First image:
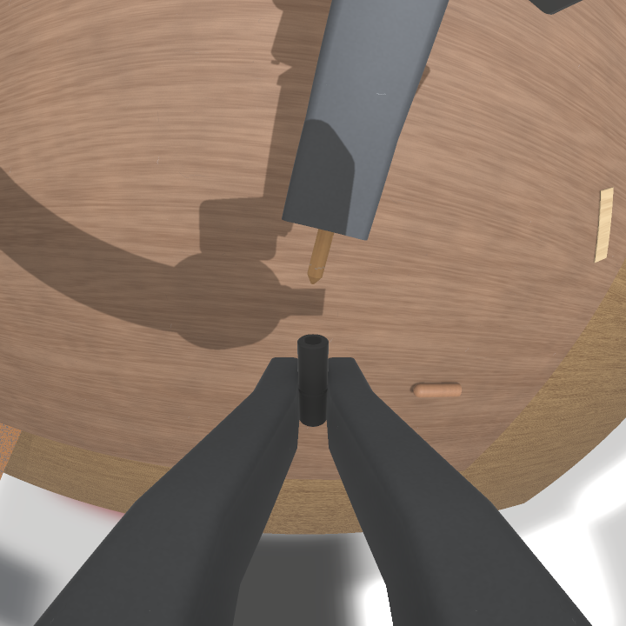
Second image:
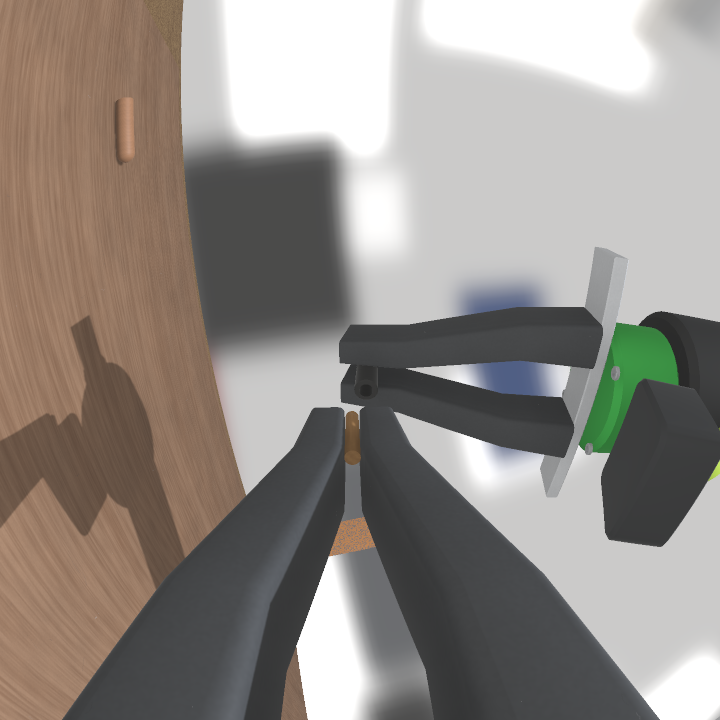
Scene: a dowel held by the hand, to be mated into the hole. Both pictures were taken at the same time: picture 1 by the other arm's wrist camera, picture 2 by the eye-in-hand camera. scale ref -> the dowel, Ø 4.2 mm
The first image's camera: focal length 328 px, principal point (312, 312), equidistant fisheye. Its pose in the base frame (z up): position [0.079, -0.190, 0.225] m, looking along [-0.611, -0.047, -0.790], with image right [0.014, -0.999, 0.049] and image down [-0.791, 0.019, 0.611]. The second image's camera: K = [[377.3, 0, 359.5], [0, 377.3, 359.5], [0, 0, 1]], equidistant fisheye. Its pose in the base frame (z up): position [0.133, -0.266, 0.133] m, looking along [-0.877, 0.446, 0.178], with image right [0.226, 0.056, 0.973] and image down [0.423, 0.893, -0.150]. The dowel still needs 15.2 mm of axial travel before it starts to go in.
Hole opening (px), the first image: (313, 340)
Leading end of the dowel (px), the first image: (312, 283)
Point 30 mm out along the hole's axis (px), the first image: (313, 231)
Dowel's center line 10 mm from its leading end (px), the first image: (321, 249)
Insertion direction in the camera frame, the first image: [0.00, 0.93, 0.38]
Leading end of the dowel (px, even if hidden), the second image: (352, 414)
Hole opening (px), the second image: (366, 390)
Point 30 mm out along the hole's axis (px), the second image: (363, 442)
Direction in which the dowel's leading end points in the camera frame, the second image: [-0.02, -0.22, 0.97]
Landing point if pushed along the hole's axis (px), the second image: (354, 390)
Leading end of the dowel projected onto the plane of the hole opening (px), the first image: (312, 333)
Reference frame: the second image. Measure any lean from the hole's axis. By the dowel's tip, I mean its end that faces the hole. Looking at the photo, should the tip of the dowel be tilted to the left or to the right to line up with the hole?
To the right.
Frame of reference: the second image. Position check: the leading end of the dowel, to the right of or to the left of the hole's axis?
Left
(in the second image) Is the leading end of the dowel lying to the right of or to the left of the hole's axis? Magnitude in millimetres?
Left, 4.2 mm
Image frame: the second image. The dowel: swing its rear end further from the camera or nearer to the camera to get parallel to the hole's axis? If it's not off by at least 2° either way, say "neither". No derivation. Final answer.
Further
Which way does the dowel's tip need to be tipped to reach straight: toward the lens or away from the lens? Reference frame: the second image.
Toward the lens, by 14°.
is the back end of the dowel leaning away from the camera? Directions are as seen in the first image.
no
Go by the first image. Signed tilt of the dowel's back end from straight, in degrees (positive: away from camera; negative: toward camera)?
-4°
